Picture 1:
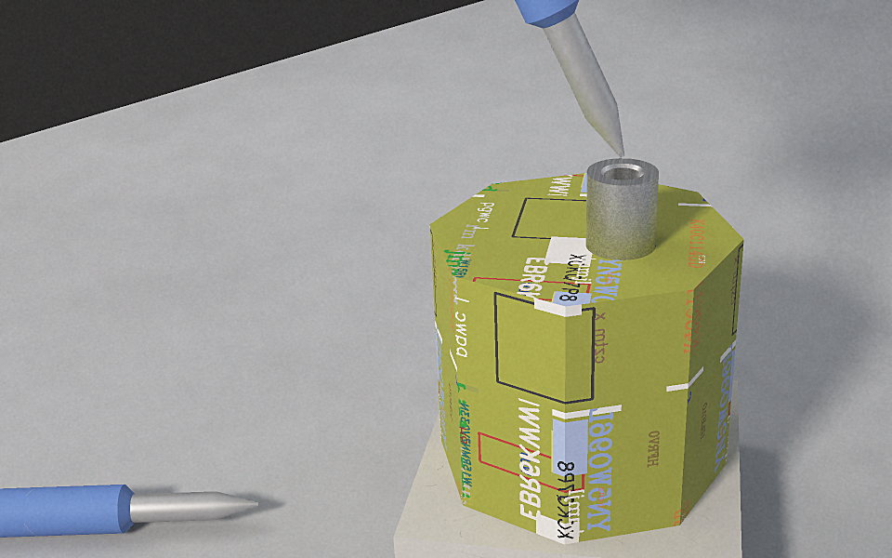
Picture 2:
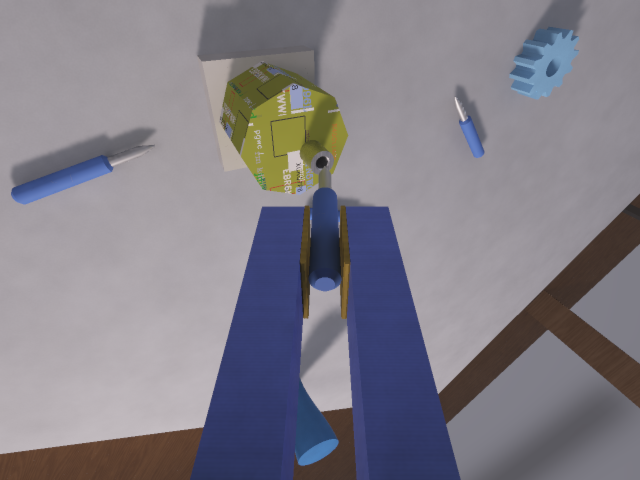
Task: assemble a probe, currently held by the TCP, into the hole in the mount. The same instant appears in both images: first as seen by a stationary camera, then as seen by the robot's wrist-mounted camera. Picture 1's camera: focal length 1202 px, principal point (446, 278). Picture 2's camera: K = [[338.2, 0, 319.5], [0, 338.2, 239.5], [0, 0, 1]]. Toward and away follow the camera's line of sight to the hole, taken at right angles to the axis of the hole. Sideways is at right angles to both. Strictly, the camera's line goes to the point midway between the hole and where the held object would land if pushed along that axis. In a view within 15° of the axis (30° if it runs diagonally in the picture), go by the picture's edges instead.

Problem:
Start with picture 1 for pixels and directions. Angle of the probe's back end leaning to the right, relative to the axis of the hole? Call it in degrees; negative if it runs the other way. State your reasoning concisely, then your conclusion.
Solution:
Tip at (622, 156)
20 mm back along its center line: (573, 51)
If it were straight, that would be at (625, 41)
The difference has a component of 52.2 px to the left
At about 6.14 px/mm, that's 52.2 / 6.14 = 8.5 mm
Its back end leans asin(8.5 / 20) = 25° that way, so its tip points to the right
=> -25

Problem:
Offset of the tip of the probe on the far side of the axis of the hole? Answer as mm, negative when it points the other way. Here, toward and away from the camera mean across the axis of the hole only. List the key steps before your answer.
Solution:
Picture 1: tip at (622, 156), hole at (622, 171)
Picture 2: tip at (325, 166), hole at (322, 163)
Let g be the gap along the axis, d the offset away from picture 1's camera, and s the offset to the right in picture 1
s ≈ -0.1 mm
In picture 1 it looks 2.6 mm out along the axis: 0.92 g + 0.38 d = 2.6
In picture 2 it looks 2.1 mm out along the axis: 0.59 g - 0.65 d + 0.48 s = 2.1
Solving: g = 3.0 mm, d = -0.5 mm
=> -0.5

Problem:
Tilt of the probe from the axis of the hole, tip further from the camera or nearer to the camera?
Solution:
Nearer

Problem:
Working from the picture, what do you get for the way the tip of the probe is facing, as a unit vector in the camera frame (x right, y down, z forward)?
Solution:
[0.45, 0.83, 0.32]

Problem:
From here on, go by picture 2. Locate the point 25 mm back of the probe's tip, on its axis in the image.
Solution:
(325, 194)

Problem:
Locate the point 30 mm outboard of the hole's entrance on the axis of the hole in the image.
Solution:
(352, 193)

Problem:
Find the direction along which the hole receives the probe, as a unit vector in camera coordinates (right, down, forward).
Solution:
[-0.42, -0.58, 0.70]

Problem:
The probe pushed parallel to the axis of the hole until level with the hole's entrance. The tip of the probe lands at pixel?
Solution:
(322, 164)

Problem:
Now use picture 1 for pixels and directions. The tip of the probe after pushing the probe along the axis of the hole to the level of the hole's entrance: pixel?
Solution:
(621, 172)

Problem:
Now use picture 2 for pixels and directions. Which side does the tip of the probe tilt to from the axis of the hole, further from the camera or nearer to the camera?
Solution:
Further

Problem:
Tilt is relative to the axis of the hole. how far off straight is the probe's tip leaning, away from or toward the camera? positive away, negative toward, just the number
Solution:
+17°
